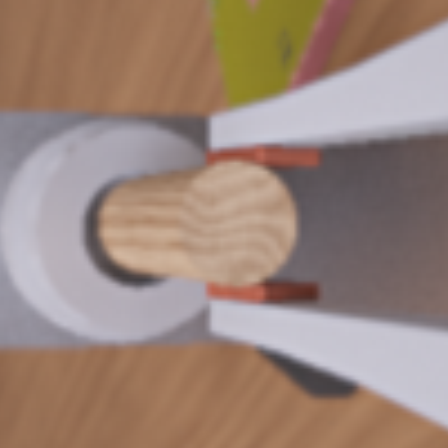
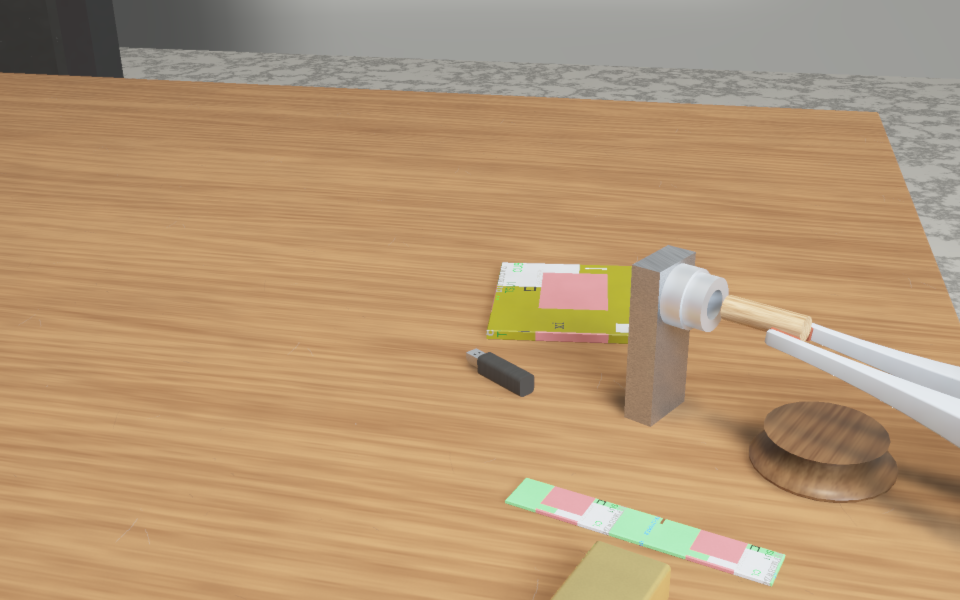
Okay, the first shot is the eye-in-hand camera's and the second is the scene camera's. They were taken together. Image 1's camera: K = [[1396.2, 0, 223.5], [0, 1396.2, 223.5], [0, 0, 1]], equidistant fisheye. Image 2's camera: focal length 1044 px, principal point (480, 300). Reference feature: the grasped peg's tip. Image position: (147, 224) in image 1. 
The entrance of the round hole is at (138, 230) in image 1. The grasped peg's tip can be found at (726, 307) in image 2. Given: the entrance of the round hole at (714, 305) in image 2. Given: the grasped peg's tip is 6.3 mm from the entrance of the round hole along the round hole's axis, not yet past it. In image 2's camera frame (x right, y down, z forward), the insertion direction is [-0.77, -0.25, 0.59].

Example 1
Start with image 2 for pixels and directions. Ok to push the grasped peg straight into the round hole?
Yes. It's lined up and straight, so slide it straight in.
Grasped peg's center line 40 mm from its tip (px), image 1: (232, 223)
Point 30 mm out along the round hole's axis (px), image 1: (195, 231)
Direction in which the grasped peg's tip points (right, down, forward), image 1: [-0.28, 0.00, 0.96]
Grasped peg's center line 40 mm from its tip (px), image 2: (802, 328)
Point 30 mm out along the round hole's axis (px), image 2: (769, 320)
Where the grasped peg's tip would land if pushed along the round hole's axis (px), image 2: (715, 304)
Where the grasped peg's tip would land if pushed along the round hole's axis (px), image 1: (137, 224)
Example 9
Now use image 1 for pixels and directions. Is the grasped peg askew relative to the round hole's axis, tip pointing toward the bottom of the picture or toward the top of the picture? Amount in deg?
0°
